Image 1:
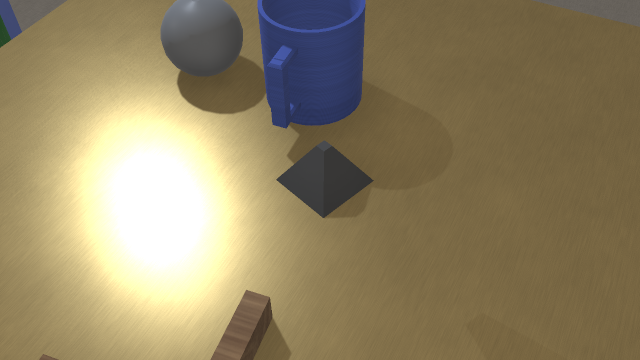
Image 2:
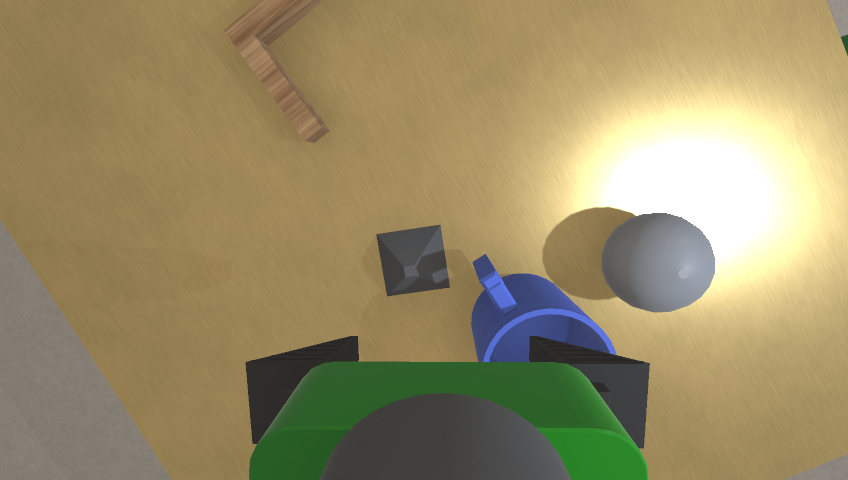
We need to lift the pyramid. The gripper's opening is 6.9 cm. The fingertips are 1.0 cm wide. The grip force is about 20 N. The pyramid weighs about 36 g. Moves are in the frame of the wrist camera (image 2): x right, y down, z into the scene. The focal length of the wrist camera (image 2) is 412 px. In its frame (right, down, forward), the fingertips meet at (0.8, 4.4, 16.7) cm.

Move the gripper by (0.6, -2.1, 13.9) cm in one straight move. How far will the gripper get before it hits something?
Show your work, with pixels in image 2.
Path of the gripper's tip: (443, 347) to (442, 270)
Height above the table: 17.1 cm to 3.0 cm
After 9.2 cm, a finger hits the mug at (498, 280).
Answer: About 9.2 cm
